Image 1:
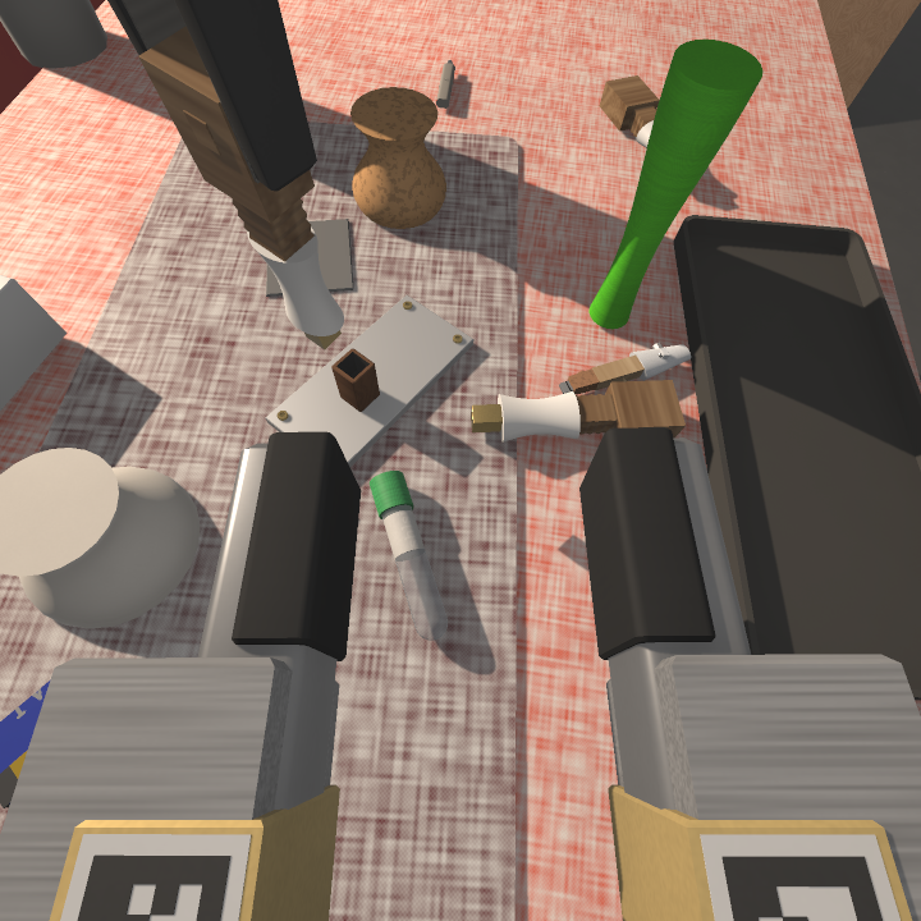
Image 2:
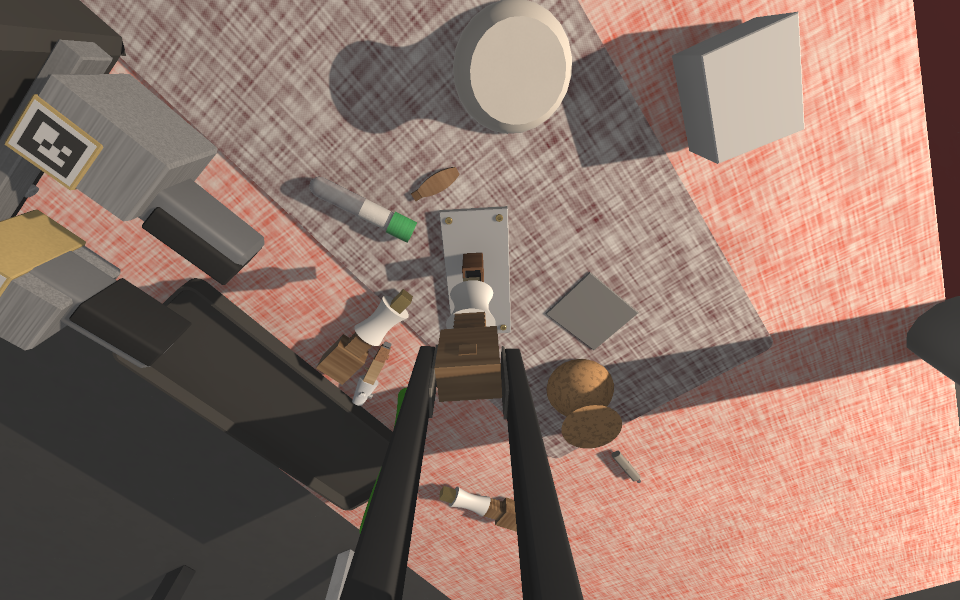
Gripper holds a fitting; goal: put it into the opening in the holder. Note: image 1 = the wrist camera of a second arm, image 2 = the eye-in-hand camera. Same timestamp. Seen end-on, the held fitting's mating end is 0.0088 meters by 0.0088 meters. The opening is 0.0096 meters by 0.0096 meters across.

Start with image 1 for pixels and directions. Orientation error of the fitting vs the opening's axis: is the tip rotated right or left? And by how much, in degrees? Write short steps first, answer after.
Tip at (324,336)
50 mm back along its center line: (276,223)
If it were straight, that would be at (288,215)
The difference has a component of 13.6 px left
At about 3.84 px/mm, that's 13.6 / 3.84 = 3.5 mm
Its tail end leans asin(3.5 / 50) = 4° that way, so its tip points right
Answer: right, 4°
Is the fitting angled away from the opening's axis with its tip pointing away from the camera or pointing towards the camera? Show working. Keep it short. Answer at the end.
Tip at (324,336)
50 mm back along its center line: (276,223)
If it were straight, that would be at (288,215)
The difference has a component of 5.1 px towards the camera
At about 2.61 px/mm, that's 5.1 / 2.61 = 2.0 mm
Its tail end leans asin(2.0 / 50) = 2° that way, so its tip points away from the camera
Answer: away
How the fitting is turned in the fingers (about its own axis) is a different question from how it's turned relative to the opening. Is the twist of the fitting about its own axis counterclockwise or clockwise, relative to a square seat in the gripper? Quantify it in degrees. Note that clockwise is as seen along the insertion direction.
counterclockwise, 6°
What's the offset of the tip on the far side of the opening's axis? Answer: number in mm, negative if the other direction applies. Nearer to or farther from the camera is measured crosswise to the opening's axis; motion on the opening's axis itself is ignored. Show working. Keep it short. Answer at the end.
Image 1: tip at (324,336), opening at (353,365)
Image 2: tip at (471,284), opening at (473,277)
Let g be the gap along the axis, d the offset away from image 1's camera, and s the offset to the right in image 1
s ≈ -7.5 mm
In image 1 it looks 11.8 mm out along the axis: 0.6 g + 0.8 d + 0.02 s = 11.8
In image 2 it looks -0.6 mm across the axis (right is positive): 0.88 d - 0.48 s = -0.6
Solving: g = 26.3 mm, d = -4.8 mm
Answer: -4.8
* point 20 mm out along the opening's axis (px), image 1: (345,332)
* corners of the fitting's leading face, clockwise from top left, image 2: (463,278), (479,277), (480,291), (465,292)
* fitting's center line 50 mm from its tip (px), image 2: (470,329)
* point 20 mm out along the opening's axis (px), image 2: (472,293)
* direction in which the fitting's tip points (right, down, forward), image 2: [-0.01, -0.43, 0.90]
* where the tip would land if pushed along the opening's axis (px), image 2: (472,264)
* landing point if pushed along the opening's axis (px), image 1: (337,378)
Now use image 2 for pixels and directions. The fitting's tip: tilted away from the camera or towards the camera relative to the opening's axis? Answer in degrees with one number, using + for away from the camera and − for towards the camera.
5
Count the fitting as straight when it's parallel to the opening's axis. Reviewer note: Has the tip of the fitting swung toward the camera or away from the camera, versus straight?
The tip has swung 5° away from the camera.
